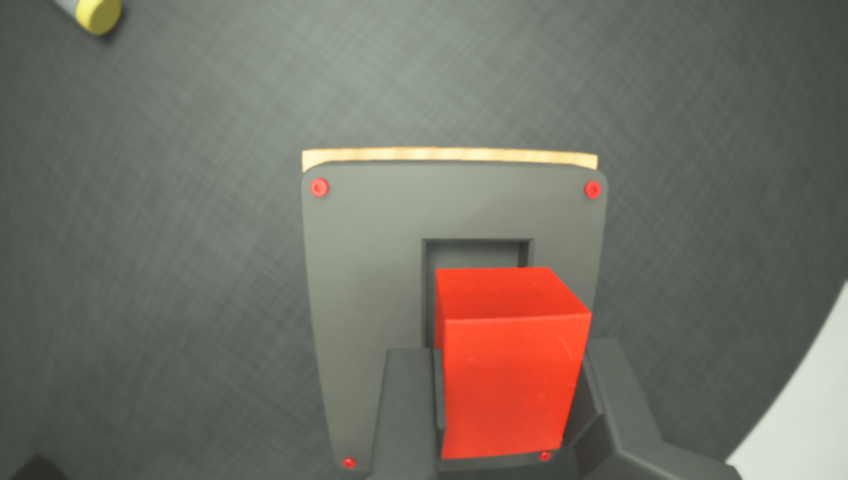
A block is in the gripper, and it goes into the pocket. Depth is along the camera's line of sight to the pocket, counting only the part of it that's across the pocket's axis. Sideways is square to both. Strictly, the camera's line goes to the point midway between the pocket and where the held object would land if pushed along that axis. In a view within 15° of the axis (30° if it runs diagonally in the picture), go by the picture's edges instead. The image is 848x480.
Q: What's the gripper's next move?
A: It's lined up and straight, so slide it straight in.

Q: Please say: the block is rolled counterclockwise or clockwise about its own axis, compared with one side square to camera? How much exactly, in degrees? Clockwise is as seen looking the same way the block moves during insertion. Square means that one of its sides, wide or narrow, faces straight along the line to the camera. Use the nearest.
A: clockwise, 22°
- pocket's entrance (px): (476, 304)
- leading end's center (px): (488, 332)
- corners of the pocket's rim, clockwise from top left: (425, 243), (530, 242), (518, 355), (425, 358)
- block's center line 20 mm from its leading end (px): (507, 384)
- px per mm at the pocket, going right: 3.8
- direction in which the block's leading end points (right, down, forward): [-0.03, -0.27, 0.96]
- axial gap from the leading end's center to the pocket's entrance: 15.2 mm
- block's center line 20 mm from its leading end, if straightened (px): (506, 384)
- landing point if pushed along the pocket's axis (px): (478, 304)
